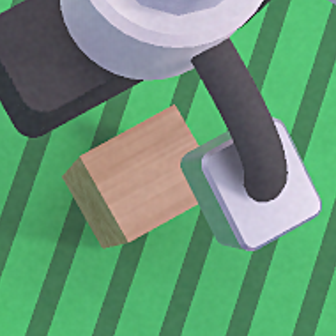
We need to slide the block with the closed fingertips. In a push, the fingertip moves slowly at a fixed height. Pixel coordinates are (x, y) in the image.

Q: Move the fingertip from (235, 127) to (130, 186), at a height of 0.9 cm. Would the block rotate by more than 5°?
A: No.
